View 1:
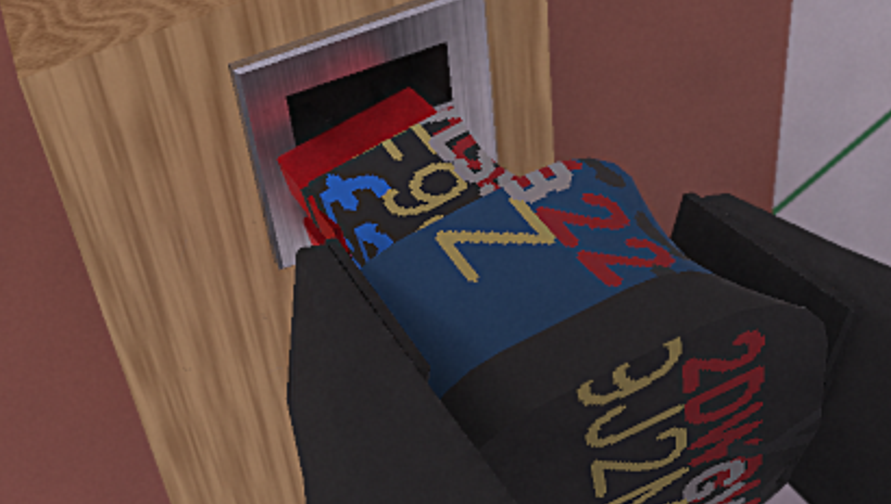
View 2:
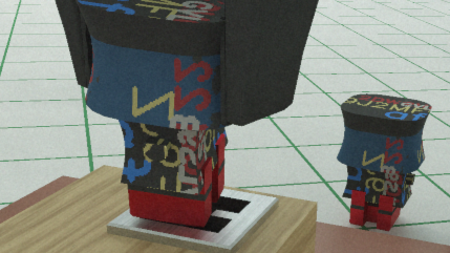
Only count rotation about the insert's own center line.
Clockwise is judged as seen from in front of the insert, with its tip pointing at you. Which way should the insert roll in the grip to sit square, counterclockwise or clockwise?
Counterclockwise
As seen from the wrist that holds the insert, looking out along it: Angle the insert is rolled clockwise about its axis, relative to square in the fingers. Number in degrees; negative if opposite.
-22.6
